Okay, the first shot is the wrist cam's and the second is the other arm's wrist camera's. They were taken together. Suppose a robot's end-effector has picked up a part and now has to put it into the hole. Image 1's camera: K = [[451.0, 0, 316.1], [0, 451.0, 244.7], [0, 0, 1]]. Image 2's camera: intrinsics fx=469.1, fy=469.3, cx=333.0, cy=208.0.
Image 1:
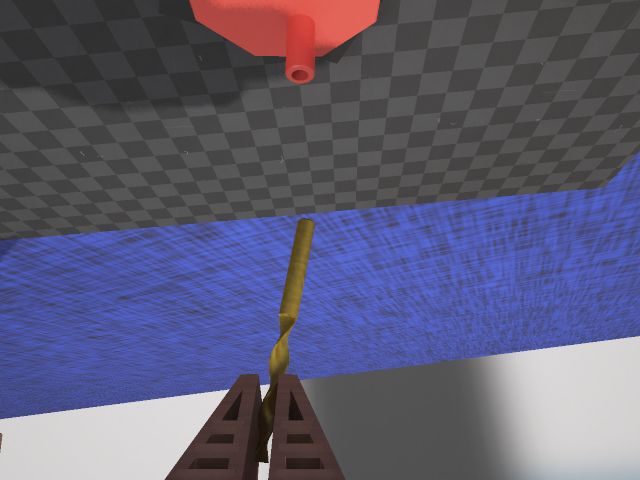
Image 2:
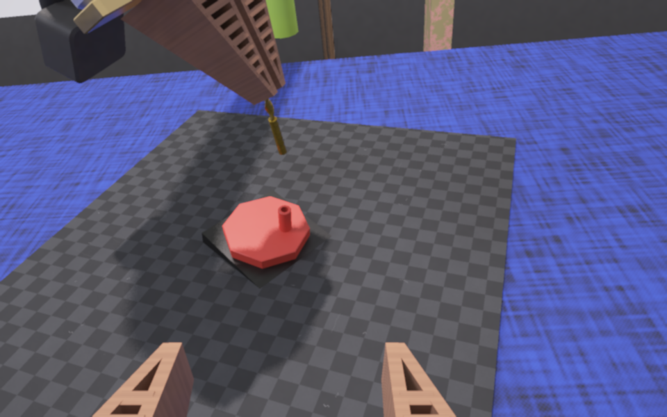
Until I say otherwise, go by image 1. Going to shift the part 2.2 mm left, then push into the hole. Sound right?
No. Swing the part's rear end 10° right and 6° away from the camera, pivoting on its leading end. Then make that move, and push it straight in.
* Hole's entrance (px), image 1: (300, 75)
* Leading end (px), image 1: (306, 221)
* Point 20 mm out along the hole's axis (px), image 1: (299, 140)
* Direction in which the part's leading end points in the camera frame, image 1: [0.17, -0.91, 0.37]
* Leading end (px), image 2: (283, 152)
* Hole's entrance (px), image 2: (284, 209)
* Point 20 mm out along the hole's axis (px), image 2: (283, 185)
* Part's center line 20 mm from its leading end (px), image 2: (274, 125)
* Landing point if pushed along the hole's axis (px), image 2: (285, 206)
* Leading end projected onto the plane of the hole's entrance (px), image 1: (308, 74)
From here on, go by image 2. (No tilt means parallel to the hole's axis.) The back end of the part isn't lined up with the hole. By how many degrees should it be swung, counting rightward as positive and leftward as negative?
+10°
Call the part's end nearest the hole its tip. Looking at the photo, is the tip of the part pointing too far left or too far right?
It's pointing too far right.
